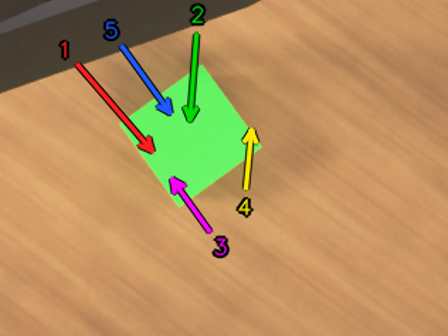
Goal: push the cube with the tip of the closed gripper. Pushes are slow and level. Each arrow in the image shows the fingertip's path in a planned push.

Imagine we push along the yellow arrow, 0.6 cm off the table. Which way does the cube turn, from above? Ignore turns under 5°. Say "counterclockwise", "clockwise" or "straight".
counterclockwise
